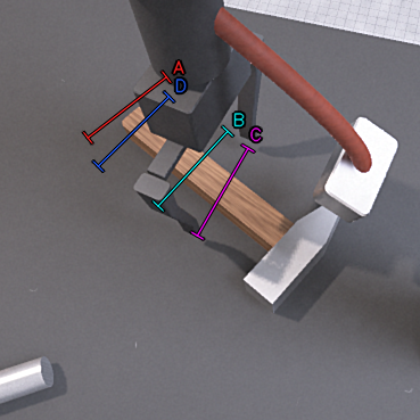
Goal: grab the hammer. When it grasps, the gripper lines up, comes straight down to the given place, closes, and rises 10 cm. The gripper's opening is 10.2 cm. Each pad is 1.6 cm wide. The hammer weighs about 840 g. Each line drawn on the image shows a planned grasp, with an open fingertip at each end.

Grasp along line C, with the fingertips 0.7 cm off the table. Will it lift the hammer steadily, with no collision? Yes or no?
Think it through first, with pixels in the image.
Open fingertips: [197, 235] and [248, 148]
Way in: clear.
The fingers overlap it by 1.7 cm from their tips.
Width at the pads: 3.3 cm
Once gripped, the pads press on it about 15° from head-on.
Weight: about 840 g
Center of mass: [286, 246], 8.4 cm horizontally from the middle of where it's gripped
That's more twist than the pads can resist.
Answer: No
